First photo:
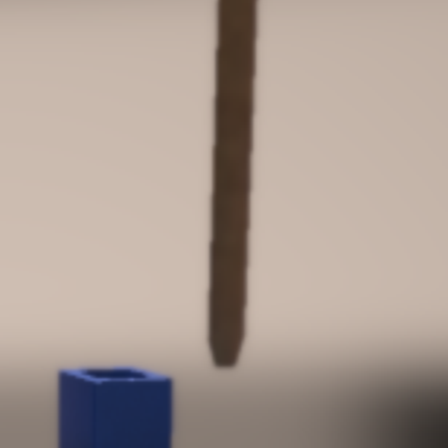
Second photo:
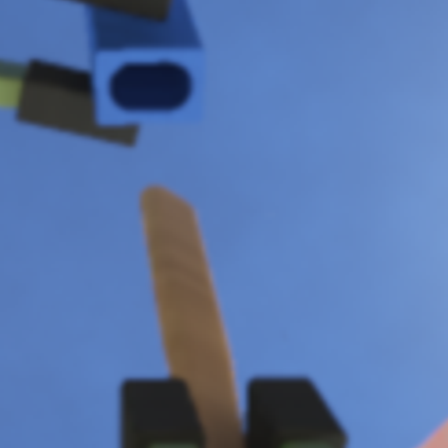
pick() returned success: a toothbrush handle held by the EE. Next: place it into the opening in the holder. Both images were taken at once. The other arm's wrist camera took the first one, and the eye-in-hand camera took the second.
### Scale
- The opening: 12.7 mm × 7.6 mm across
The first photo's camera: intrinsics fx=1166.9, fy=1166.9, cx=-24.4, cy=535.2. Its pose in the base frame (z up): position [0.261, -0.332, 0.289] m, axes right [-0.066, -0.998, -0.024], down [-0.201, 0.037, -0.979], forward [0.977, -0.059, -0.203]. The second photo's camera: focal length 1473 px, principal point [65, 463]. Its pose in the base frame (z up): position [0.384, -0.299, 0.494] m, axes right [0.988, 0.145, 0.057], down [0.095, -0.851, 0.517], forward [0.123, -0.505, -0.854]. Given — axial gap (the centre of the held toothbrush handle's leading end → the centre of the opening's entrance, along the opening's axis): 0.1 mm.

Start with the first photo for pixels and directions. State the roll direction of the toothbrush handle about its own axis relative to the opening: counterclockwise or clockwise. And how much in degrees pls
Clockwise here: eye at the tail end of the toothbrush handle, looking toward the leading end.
clockwise, 33°

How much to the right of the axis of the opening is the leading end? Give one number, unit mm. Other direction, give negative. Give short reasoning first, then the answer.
Leading end at [225, 365], opening at [113, 373]
Gap along the axis ≈ 0.1 mm
Pushed straight in, it lands at [225, 366]
Its miss has a component of 111.4 px right
Scale that way ≈ 7.37 px/mm
Offset = 111.4 / 7.37 = 15.1 mm
So: 15.1

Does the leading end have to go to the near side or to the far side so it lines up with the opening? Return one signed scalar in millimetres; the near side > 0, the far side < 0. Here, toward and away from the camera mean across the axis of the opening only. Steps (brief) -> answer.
The first photo: leading end at [225, 365], opening at [113, 373]
The second photo: leading end at [165, 197], opening at [150, 87]
Let g be the gap along the axis, d the offset away from the first photo's camera, and s the offset to the right in the first photo
s ≈ 15.1 mm
In the first photo it looks 1.0 mm out along the axis: 0.99 g + 0.11 d - 0.01 s = 1.0
In the second photo it looks -1.4 mm across the axis (right is positive): 0.81 d - 0.58 s = -1.4
Solving: g = 0.2 mm, d = 9.1 mm
So: 9.1
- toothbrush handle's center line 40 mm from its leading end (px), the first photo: [235, 60]
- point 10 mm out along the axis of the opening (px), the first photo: [114, 298]
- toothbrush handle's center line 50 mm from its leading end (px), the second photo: [194, 340]
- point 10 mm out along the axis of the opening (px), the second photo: [155, 107]
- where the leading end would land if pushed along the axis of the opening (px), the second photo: [165, 197]

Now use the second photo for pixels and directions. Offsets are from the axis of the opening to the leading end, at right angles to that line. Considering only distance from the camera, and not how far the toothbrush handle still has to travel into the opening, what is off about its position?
It is too far from the camera
